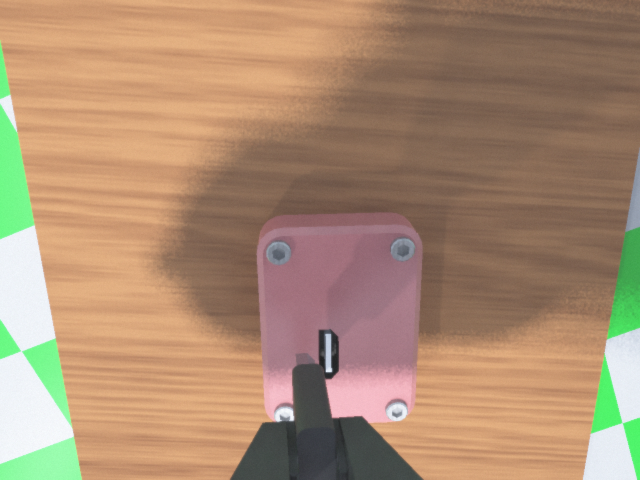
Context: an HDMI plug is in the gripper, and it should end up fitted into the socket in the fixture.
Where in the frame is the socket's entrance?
[328, 354]
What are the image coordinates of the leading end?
[305, 378]
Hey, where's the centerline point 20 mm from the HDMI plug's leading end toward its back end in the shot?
[312, 433]
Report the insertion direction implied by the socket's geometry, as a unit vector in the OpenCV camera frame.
[-0.04, -0.31, 0.95]
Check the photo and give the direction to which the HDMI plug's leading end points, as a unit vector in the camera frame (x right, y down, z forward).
[-0.08, -0.32, 0.95]
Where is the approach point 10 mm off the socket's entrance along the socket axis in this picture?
[331, 376]
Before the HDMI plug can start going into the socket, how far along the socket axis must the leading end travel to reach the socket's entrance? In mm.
10.6 mm
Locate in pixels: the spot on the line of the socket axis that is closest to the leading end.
[331, 378]
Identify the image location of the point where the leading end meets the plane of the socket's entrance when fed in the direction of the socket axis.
[304, 354]
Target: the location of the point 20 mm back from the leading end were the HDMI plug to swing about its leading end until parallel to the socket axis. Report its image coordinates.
[307, 433]
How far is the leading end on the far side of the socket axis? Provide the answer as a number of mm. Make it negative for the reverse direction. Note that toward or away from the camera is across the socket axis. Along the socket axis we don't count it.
-0.5
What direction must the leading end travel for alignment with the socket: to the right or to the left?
Right
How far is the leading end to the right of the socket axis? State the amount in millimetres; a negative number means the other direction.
-6.2
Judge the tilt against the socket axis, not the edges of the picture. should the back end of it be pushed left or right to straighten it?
left
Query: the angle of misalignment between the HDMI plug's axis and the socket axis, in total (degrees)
3°
